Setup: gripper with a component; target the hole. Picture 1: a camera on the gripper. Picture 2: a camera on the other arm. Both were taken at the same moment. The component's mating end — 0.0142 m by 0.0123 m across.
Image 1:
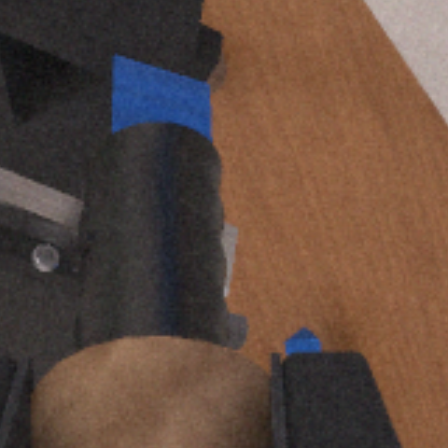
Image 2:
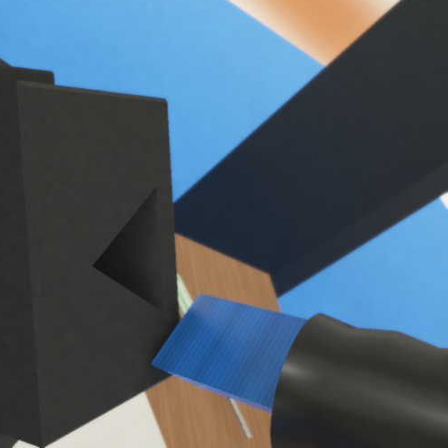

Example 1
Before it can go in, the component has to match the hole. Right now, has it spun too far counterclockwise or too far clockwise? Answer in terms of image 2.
counterclockwise
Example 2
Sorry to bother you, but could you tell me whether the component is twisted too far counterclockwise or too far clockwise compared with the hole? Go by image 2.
Counterclockwise
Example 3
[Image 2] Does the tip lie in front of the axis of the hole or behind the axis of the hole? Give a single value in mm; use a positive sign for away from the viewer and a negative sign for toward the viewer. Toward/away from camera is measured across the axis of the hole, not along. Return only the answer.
10.7
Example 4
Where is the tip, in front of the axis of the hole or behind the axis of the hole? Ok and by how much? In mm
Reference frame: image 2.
Behind, 10.7 mm
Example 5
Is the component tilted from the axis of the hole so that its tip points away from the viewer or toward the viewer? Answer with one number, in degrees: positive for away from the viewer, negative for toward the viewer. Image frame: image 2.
-2
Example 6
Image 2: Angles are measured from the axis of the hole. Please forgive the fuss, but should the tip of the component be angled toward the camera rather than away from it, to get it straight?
No
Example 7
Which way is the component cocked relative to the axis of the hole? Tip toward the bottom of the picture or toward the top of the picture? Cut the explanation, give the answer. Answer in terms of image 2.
Up
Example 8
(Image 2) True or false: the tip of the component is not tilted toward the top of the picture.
False
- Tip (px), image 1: (151, 88)
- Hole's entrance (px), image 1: (39, 79)
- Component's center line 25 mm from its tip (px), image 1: (151, 224)
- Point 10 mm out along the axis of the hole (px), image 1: (25, 126)
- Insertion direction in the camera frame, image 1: [0.10, -0.74, 0.67]
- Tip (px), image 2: (181, 347)
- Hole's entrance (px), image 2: (139, 254)
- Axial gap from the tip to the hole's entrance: 1.1 mm
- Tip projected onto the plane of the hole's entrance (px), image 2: (174, 345)
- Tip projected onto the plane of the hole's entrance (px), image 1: (152, 83)
